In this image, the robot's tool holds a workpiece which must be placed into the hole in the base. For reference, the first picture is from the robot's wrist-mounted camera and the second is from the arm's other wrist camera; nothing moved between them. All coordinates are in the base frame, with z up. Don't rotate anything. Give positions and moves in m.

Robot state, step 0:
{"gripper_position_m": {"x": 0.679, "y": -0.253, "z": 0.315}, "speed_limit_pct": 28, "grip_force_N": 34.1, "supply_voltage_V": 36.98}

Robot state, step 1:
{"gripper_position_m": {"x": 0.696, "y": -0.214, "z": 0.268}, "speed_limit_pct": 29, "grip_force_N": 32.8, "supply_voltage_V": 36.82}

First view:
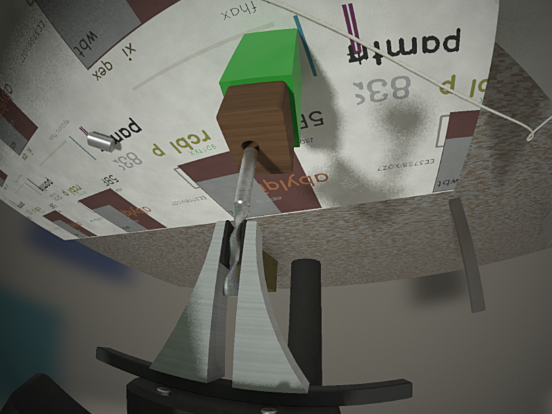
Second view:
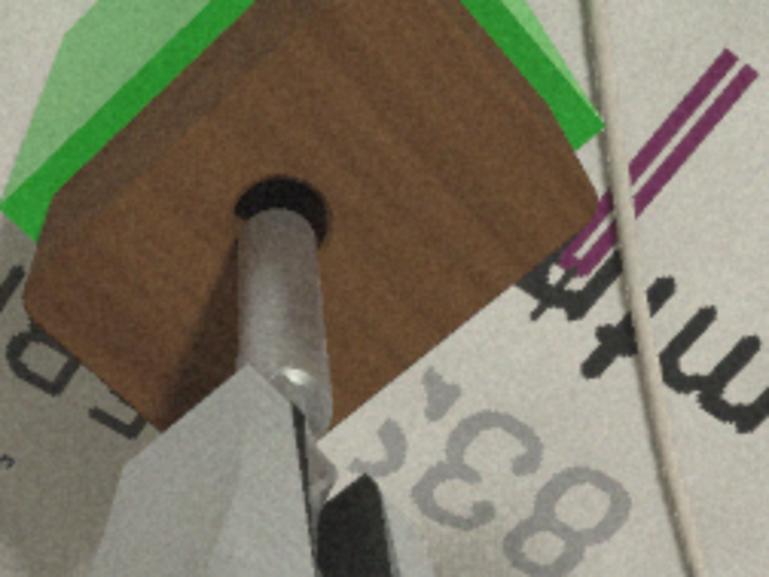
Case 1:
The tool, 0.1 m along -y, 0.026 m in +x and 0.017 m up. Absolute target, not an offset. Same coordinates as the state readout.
{"x": 0.722, "y": -0.314, "z": 0.285}
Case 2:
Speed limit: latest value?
29%
